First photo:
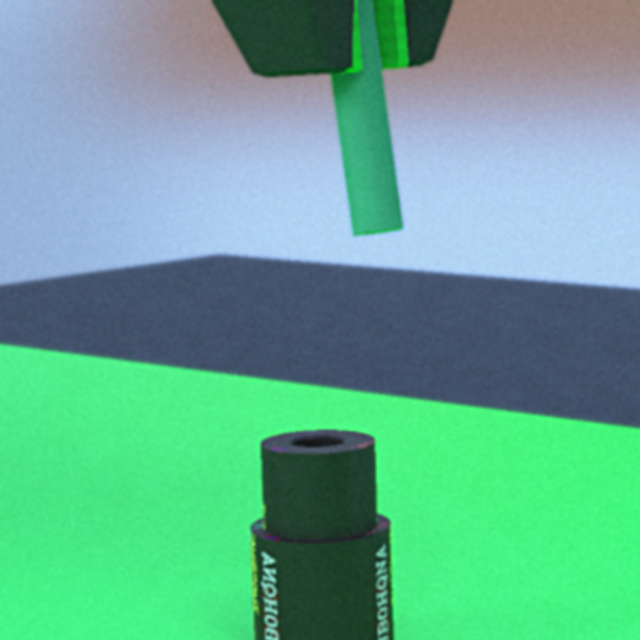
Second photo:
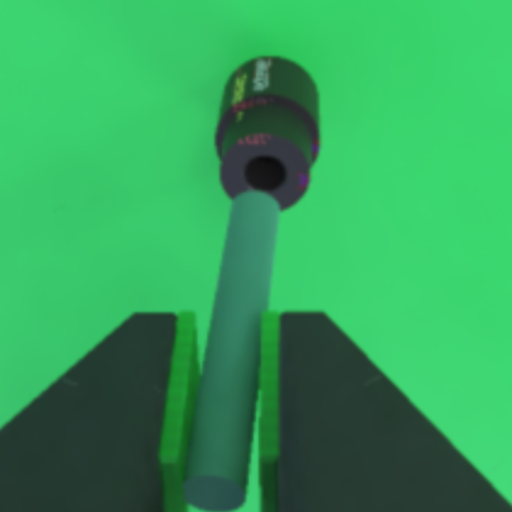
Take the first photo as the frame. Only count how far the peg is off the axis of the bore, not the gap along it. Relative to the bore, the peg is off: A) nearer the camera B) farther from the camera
A
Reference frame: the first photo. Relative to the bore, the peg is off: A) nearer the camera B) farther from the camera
A
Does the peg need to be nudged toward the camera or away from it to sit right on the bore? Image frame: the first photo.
Away from it
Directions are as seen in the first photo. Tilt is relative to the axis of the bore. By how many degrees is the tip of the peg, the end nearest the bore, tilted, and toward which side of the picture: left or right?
6° to the right
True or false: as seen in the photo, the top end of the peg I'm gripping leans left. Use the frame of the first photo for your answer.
True
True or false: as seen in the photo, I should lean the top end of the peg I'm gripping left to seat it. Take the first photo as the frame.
False
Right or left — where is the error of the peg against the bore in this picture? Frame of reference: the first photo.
Right
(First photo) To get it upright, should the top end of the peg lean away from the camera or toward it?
toward
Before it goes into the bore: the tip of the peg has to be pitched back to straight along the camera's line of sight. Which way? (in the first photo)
Away from the lens
